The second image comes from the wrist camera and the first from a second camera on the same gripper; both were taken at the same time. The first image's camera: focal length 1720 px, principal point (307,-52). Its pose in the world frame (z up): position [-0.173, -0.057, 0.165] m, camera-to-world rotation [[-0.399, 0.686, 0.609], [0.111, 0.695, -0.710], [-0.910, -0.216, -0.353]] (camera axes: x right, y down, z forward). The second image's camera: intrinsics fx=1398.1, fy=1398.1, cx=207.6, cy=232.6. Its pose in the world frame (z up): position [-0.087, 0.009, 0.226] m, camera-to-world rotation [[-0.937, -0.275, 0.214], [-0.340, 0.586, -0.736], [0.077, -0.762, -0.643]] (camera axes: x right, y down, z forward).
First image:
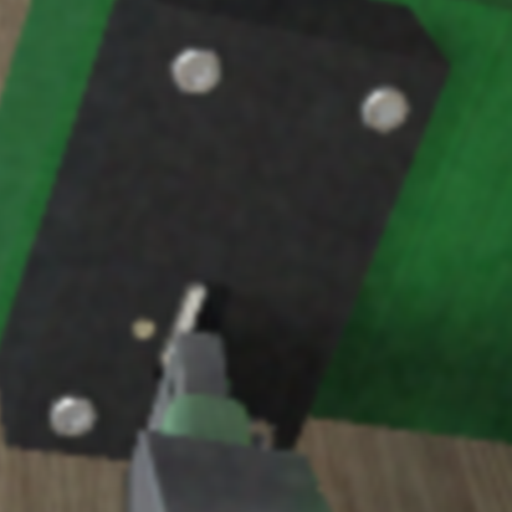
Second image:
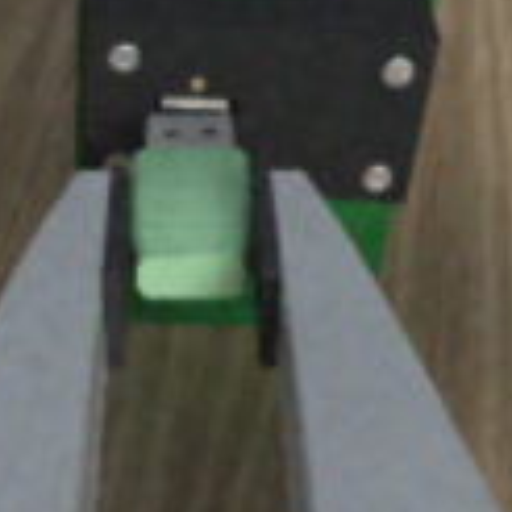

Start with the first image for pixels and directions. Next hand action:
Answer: Swing the held USB connector's tail end 7° right and 3° away from the camera, pivoting on its leading end. Turn it 4° clockwise, as seen from its tail end. Move the held USB connector 2.2 mm right. Then slide it straight in.
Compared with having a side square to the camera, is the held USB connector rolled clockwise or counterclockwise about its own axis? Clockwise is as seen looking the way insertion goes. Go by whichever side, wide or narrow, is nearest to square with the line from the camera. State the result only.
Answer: clockwise
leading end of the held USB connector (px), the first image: (184,381)
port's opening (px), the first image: (193,334)
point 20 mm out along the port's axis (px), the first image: (235,466)
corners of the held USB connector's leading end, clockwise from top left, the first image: (177,327), (222,334), (192,434), (147,428)
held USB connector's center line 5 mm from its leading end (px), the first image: (187,414)
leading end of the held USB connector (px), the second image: (189,128)
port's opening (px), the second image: (194,112)
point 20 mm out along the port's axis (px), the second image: (196,196)
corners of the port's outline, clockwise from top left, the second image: (153,96), (237,100), (234,127), (152,123)
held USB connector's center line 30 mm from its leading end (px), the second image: (190,240)
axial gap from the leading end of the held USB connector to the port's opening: 6.8 mm
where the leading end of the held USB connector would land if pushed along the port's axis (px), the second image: (189,101)
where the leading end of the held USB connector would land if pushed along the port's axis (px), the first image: (172,339)
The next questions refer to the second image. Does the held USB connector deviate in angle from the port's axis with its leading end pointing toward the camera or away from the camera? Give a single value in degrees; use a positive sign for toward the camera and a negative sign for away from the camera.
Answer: -8
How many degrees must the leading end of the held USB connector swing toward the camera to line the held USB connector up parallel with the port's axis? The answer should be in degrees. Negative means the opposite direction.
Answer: +8
